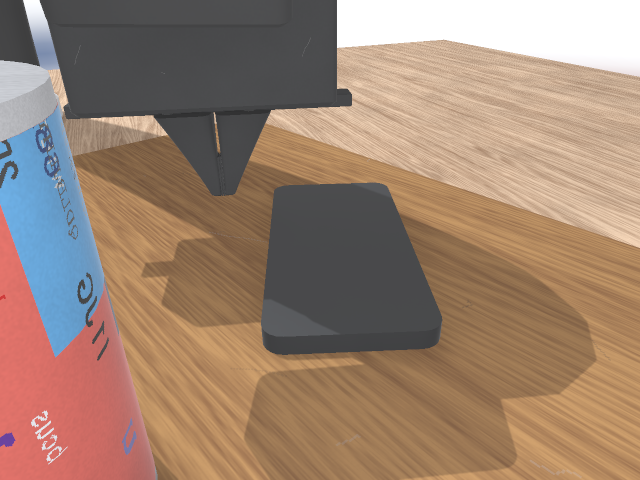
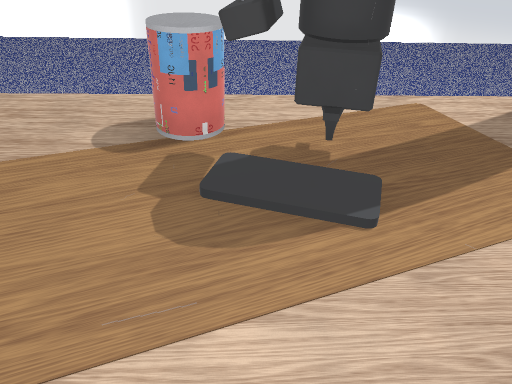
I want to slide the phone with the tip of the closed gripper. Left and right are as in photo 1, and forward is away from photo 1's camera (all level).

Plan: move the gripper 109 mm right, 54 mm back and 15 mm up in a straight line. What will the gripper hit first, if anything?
Nothing
